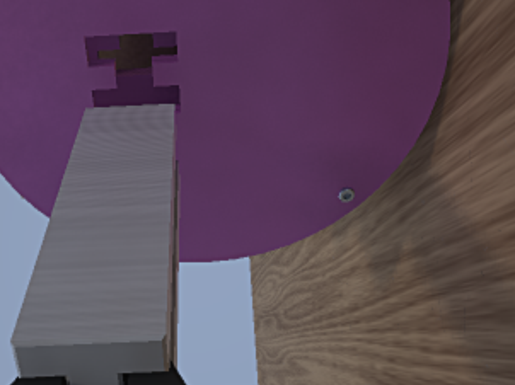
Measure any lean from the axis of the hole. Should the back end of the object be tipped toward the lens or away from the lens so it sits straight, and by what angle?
Away from the lens, 8.3°
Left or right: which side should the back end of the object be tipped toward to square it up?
Right
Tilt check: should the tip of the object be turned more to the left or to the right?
left
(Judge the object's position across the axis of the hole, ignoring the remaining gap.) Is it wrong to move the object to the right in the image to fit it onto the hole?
Yes
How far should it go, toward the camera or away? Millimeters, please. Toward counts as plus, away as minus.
+11.3 mm
